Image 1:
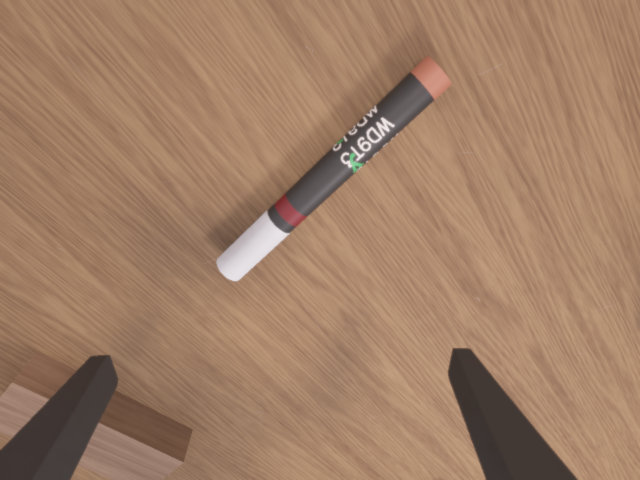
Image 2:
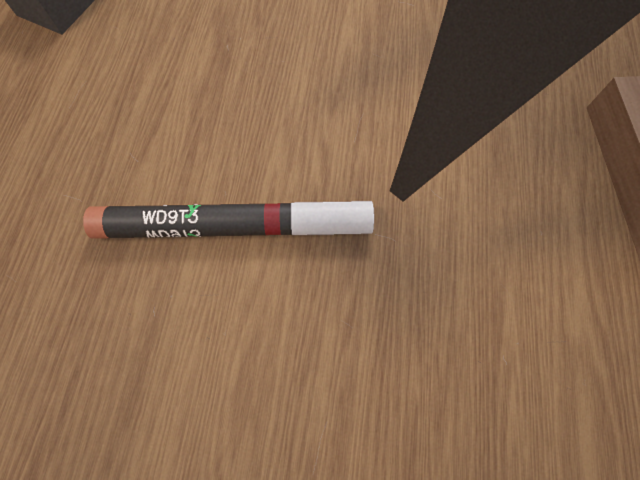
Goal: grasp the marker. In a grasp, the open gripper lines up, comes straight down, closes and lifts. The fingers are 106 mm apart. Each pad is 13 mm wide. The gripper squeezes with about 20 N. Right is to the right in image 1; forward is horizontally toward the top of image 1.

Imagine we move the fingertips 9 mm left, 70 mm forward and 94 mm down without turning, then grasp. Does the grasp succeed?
No

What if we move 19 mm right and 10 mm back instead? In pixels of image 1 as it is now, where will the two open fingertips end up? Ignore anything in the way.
[180, 387] and [502, 380]

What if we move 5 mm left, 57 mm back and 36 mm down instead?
[166, 397] and [396, 392]

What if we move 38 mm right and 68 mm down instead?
[258, 253] and [487, 249]

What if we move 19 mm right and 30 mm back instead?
[190, 428] and [490, 421]

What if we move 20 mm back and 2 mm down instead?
[131, 405] and [439, 398]

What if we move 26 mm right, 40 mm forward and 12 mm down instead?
[187, 237] and [547, 231]

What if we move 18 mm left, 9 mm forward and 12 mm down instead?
[68, 320] and [389, 314]
